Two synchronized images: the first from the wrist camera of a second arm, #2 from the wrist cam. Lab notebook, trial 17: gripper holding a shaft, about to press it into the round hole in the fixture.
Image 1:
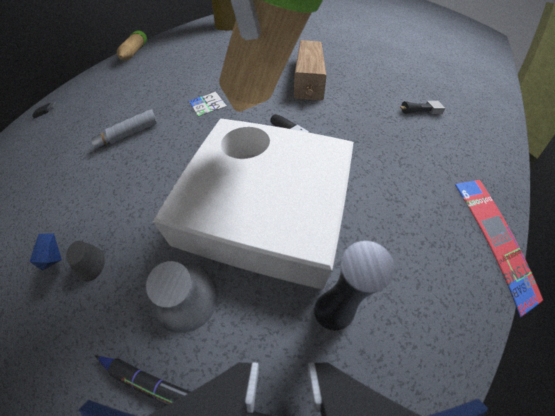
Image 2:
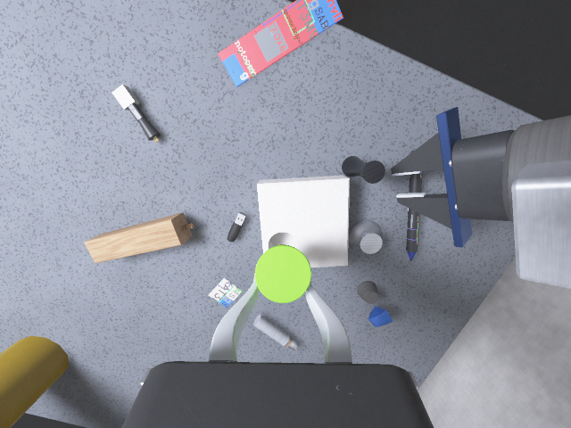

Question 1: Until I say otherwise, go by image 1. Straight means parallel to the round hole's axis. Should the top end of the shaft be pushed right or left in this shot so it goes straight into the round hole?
Left.
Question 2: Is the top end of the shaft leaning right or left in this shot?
Right.
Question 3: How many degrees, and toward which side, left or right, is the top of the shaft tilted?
18 degrees, right
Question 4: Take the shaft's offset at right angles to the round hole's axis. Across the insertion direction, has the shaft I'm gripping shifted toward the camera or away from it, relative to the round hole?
It has shifted away from the camera.
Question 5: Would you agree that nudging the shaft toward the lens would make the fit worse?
No
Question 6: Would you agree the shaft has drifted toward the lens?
No
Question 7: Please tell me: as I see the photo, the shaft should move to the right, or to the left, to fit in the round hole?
To the right
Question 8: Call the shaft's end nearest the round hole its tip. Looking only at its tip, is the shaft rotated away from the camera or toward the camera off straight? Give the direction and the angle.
Away from the camera, 13°
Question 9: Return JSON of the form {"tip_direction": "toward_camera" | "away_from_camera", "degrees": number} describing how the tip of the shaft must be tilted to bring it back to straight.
{"tip_direction": "toward_camera", "degrees": 13}
